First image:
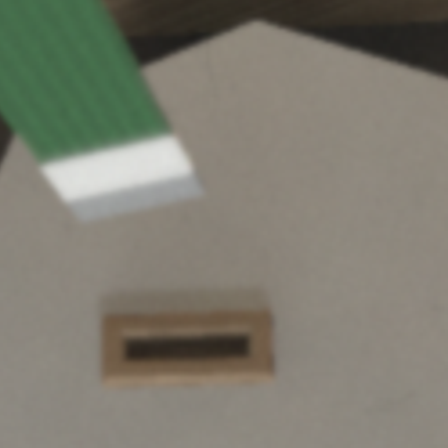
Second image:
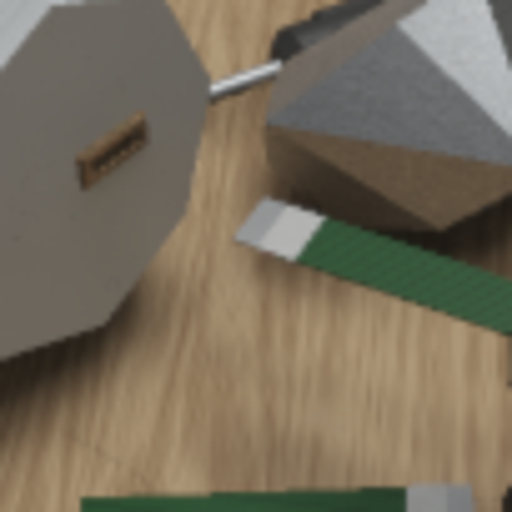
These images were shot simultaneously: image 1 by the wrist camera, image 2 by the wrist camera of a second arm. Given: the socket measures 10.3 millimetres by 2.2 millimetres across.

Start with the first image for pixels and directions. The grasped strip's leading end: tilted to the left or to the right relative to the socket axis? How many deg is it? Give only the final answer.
8° right
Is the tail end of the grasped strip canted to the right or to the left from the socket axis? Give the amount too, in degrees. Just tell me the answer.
8° left
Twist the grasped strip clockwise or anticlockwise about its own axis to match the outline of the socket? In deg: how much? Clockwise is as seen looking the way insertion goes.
7° clockwise
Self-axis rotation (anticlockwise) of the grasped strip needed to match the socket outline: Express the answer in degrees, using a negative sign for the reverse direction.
-7
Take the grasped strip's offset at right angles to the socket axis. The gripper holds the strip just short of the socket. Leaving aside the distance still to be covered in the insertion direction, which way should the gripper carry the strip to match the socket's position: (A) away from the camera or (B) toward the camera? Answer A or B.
B
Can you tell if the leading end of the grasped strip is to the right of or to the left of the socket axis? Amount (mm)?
1 mm left
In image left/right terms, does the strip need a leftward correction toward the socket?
No
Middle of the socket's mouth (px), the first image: (186, 345)
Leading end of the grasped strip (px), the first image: (141, 203)
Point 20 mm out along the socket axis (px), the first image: (168, 260)
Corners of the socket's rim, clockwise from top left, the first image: (123, 334), (248, 330), (249, 356), (124, 360)
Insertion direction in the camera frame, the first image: [0.11, 0.44, 0.89]
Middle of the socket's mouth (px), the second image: (117, 151)
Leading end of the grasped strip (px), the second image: (249, 219)
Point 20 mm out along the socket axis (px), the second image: (219, 199)
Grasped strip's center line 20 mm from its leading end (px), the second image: (372, 261)
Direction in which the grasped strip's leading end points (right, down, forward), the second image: [-0.84, -0.33, 0.43]
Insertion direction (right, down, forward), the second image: [-0.75, -0.42, 0.51]
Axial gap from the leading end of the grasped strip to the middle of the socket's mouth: 24 mm
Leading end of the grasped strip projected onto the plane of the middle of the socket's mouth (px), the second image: (126, 161)
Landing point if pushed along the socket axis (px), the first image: (167, 313)
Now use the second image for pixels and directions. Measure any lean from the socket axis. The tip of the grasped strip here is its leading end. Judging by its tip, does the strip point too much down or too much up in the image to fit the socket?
down
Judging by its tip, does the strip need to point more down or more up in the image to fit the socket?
up
